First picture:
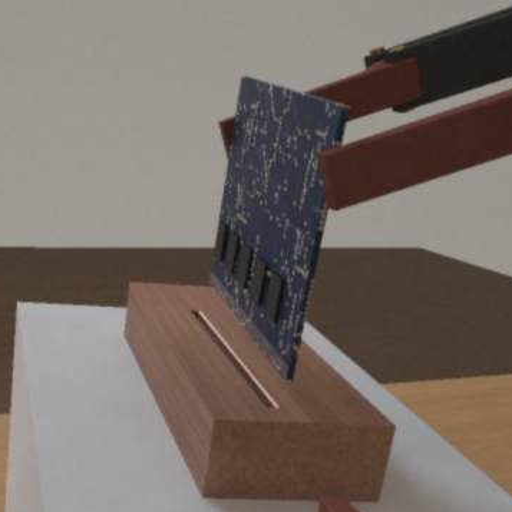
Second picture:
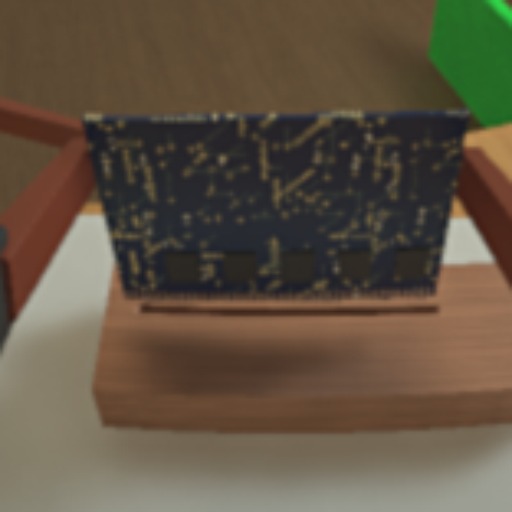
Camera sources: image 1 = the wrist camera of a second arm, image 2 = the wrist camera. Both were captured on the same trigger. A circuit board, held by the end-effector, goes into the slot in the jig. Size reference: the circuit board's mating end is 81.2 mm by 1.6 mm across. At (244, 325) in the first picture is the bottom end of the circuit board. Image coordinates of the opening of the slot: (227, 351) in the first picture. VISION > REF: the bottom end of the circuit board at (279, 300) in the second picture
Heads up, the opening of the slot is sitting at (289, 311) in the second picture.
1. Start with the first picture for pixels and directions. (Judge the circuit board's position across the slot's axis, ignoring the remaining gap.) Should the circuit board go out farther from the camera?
Yes
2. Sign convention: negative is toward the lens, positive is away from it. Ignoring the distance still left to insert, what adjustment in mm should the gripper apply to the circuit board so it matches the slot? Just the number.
2.0
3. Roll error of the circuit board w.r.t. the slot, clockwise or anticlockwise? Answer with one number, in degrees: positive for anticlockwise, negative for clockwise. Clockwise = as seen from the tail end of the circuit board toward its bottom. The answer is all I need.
-1
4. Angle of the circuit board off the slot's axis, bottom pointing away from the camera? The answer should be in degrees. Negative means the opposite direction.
+2
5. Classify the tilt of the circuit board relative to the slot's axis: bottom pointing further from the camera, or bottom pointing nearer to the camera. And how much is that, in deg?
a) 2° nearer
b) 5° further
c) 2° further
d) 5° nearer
c
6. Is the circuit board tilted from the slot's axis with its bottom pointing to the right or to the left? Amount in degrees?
1° left
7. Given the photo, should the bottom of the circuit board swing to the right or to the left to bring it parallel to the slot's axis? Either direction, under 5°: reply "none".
none
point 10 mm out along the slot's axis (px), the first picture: (232, 317)
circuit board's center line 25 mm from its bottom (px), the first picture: (260, 236)
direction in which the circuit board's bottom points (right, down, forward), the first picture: [-0.10, 0.91, 0.39]
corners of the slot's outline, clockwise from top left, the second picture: (142, 304), (434, 305), (435, 312), (141, 311)
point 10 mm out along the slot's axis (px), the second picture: (291, 289)
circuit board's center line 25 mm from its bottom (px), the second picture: (277, 237)
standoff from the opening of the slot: 8.8 mm
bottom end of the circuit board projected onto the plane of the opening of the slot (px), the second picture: (278, 319)
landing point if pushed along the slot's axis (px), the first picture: (239, 355)
